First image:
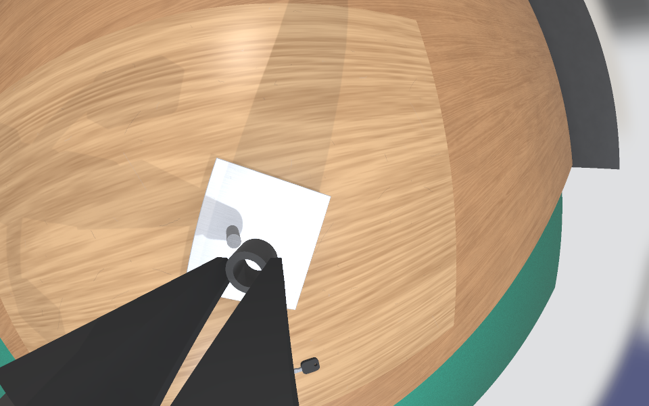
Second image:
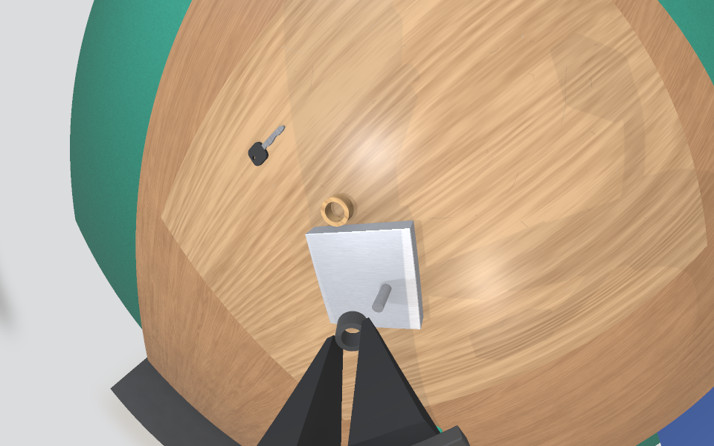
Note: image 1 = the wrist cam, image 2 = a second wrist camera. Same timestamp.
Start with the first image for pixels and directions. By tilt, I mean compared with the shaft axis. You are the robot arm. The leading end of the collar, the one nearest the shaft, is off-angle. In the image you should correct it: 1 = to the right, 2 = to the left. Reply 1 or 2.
2
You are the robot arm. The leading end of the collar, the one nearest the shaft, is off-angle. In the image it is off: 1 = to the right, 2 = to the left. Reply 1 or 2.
1
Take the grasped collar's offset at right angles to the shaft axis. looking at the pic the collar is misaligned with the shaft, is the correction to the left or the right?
to the left
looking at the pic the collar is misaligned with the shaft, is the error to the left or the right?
to the right
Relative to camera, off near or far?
Far
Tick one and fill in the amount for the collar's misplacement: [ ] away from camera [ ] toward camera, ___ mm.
Away from camera, 6.8 mm
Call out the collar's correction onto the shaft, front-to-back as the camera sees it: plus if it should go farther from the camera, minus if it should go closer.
-6.8 mm
